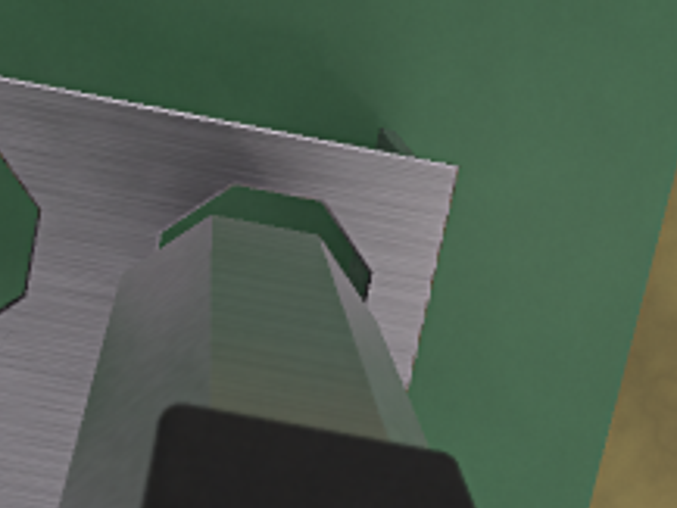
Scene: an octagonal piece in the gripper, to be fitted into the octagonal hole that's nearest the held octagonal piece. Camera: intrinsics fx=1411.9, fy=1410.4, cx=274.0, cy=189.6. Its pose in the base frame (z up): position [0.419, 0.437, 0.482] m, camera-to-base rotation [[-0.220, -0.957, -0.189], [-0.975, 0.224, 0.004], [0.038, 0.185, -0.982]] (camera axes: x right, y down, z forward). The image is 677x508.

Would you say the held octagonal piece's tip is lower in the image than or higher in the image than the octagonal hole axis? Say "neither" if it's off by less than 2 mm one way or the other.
Higher
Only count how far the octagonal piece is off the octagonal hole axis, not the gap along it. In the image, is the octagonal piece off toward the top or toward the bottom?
Top
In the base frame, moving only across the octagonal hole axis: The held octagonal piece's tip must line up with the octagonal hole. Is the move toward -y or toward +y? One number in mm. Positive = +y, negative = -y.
-2.3
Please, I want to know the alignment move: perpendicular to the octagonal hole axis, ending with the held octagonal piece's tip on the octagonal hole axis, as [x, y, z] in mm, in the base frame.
[-5.0, -2.3, 0.0]
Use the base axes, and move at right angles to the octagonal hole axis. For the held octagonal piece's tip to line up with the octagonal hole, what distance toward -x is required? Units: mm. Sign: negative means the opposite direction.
5.0
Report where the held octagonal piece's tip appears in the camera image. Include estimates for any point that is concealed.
(239, 346)
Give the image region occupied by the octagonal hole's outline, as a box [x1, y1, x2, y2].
[147, 188, 365, 399]
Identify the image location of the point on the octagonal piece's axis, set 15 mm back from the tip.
(241, 384)
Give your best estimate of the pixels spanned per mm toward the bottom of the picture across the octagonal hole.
6.2
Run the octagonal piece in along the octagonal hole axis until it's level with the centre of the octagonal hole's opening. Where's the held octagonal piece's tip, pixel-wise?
(235, 268)
